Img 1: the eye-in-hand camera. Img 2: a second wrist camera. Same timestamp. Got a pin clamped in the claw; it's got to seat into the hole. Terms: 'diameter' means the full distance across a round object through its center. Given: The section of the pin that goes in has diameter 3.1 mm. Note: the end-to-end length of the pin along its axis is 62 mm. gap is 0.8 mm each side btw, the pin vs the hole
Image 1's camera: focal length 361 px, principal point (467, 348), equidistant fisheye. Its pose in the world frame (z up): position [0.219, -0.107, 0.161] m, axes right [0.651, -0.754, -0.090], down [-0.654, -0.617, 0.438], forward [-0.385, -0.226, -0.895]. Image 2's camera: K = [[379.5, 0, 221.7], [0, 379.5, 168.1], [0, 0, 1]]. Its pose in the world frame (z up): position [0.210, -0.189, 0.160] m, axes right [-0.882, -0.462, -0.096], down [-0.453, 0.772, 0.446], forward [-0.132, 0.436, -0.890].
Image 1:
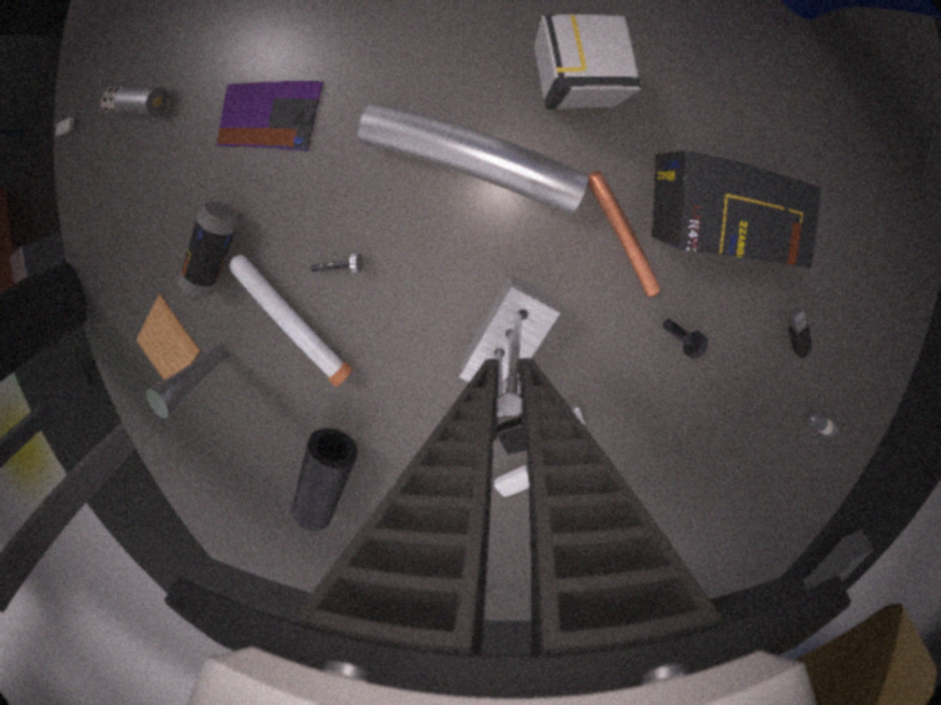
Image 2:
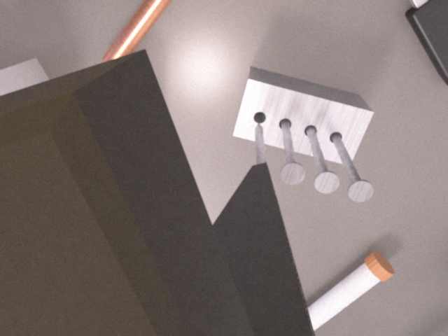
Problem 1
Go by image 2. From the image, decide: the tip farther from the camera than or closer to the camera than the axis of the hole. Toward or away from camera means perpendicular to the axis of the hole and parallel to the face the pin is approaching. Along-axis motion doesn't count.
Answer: farther
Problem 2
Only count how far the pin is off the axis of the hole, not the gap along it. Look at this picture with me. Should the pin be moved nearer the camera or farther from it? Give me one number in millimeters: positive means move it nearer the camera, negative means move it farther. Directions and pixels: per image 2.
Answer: +2.1 mm
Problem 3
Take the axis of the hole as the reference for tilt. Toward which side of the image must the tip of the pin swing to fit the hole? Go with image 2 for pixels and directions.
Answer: Right
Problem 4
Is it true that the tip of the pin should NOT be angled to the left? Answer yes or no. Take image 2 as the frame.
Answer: yes
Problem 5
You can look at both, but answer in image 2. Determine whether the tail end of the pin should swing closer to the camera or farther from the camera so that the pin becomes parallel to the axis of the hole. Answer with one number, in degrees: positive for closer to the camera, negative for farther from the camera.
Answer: 4
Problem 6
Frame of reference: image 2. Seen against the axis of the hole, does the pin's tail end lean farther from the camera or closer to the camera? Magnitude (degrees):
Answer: farther, 4°
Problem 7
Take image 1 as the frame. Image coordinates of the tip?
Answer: (518, 313)
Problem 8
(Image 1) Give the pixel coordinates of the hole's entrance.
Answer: (523, 314)
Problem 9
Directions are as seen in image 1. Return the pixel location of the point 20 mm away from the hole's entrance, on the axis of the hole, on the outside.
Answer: (525, 334)
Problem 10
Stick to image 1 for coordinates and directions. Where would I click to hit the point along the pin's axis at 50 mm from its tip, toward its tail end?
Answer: (512, 379)
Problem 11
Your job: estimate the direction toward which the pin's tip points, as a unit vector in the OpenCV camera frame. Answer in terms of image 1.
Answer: [0.16, -0.45, 0.88]
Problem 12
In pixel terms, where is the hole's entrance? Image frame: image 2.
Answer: (259, 117)
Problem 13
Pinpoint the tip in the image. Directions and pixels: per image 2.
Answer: (258, 123)
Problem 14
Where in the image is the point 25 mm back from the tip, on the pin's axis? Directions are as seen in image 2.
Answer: (260, 155)
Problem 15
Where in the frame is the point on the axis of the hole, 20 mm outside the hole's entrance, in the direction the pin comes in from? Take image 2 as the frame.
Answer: (259, 137)
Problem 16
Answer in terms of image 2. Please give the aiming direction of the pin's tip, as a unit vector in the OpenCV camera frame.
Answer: [0.06, -0.50, 0.86]
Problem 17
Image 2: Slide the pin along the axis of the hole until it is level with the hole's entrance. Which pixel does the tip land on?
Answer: (258, 122)
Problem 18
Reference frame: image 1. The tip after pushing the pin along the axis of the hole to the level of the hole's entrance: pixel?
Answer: (518, 312)
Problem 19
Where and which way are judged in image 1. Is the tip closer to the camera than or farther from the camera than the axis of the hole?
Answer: closer
